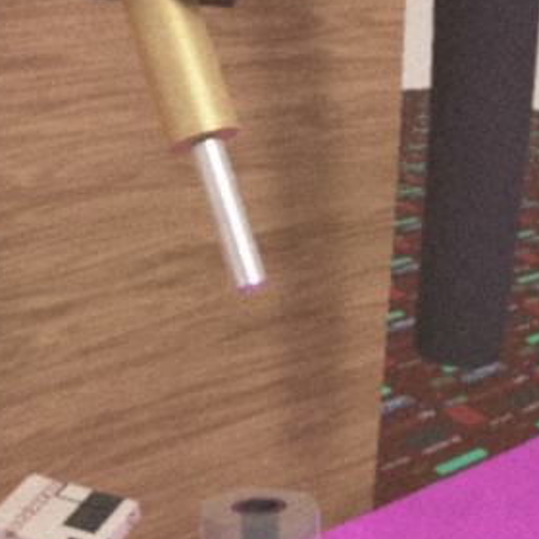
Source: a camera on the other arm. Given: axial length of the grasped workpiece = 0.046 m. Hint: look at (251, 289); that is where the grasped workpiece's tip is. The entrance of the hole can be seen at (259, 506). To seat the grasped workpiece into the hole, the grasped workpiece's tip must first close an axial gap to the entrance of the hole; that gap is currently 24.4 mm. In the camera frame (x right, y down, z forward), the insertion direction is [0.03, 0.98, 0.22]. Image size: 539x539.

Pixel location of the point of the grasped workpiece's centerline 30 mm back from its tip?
(174, 47)
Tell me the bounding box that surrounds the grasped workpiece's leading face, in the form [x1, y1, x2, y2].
[239, 286, 263, 293]
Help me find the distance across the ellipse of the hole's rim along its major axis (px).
38 px
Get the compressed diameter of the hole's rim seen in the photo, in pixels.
12 px
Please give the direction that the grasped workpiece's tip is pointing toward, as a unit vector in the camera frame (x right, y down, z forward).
[0.30, 0.95, 0.12]
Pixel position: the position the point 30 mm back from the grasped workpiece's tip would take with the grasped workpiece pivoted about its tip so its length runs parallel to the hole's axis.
(244, 28)
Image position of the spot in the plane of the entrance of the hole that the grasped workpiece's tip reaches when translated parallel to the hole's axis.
(258, 498)
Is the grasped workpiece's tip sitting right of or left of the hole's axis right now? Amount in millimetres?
0.0 mm
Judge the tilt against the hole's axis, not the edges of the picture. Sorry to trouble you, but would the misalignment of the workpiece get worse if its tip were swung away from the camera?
No
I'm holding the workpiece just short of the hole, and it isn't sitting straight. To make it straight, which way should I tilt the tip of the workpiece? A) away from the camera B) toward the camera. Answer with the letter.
A
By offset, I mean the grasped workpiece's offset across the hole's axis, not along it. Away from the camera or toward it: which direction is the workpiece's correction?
Toward the camera.
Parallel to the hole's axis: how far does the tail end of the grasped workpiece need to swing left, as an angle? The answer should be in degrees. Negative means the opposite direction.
-16
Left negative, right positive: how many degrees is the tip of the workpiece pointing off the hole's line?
16°
